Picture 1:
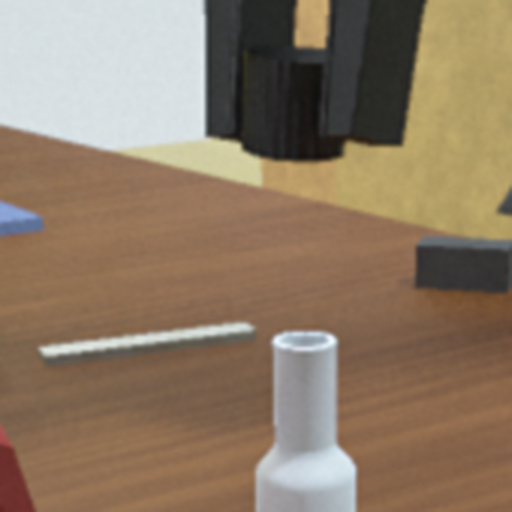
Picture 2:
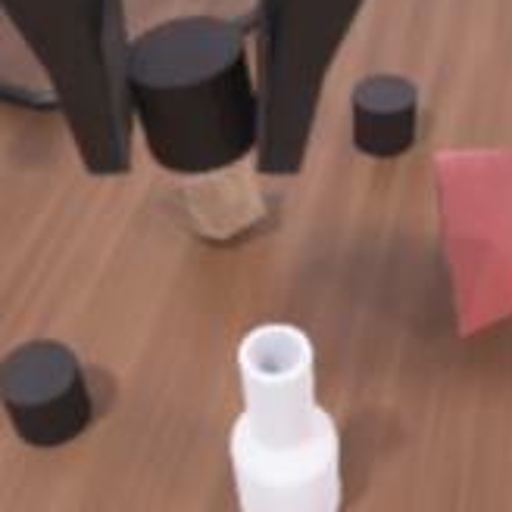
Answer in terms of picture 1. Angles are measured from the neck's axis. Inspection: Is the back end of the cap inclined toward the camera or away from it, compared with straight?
The back end is inclined 3° toward the camera.

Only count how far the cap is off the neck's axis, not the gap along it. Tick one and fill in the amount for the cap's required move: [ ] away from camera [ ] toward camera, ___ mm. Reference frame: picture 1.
Away from camera, 14 mm

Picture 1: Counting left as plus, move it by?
-1 mm

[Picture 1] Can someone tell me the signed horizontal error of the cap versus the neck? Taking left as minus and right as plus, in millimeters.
-1 mm

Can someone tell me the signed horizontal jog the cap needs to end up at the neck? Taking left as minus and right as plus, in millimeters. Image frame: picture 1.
+1 mm

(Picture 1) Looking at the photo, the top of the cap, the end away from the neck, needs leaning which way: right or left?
left

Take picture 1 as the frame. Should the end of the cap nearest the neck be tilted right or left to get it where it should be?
right

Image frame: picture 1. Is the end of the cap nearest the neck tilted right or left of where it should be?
left
